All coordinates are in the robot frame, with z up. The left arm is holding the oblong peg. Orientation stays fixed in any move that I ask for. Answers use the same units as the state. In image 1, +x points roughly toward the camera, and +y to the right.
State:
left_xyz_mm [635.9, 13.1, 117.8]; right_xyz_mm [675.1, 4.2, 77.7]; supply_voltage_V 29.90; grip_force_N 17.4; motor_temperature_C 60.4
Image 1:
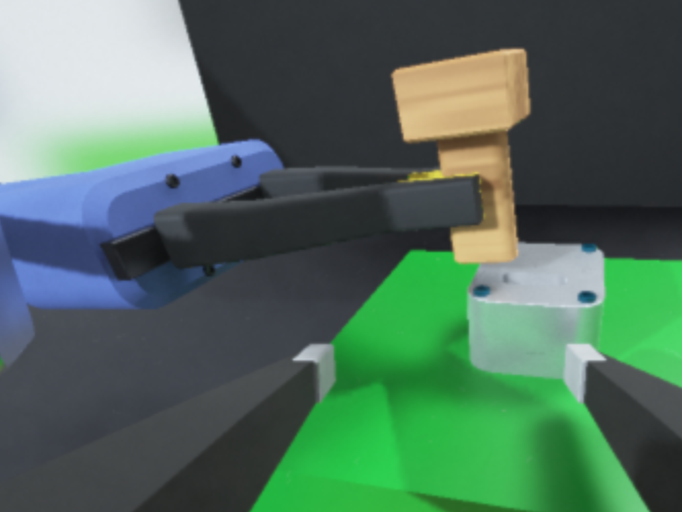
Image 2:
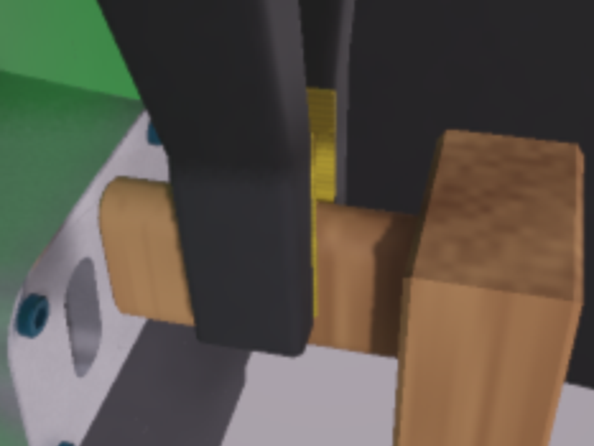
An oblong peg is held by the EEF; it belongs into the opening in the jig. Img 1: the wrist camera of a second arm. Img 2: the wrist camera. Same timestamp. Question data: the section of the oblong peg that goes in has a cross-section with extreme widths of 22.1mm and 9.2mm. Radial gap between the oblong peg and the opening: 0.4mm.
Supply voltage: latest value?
29.90 V

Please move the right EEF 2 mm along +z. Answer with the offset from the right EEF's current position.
[0.0, 0.0, 2.0]
